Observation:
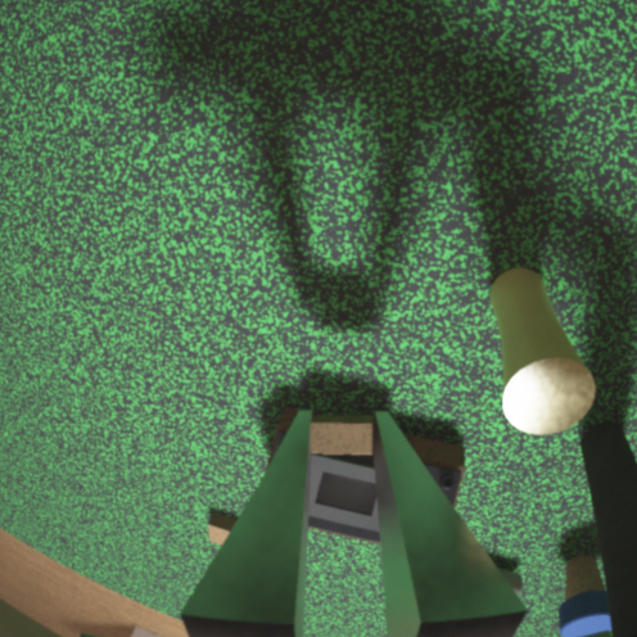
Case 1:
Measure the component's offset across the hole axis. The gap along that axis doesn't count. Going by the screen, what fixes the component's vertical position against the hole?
Bring it lower
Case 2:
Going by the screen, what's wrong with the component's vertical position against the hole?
It's high
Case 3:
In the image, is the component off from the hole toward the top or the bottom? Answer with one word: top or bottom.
top
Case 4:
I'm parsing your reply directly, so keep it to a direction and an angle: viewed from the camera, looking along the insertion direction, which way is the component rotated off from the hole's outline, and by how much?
counterclockwise 12°
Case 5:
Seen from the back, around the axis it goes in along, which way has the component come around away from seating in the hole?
Counterclockwise
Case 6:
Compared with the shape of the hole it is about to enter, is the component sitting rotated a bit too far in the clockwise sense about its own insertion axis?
No
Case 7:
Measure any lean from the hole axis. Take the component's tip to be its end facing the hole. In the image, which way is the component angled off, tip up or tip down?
Tip up
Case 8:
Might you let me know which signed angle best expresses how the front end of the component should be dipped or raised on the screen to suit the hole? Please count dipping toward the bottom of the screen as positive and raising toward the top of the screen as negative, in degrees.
+7°
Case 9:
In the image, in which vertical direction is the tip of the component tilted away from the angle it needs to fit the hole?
Up
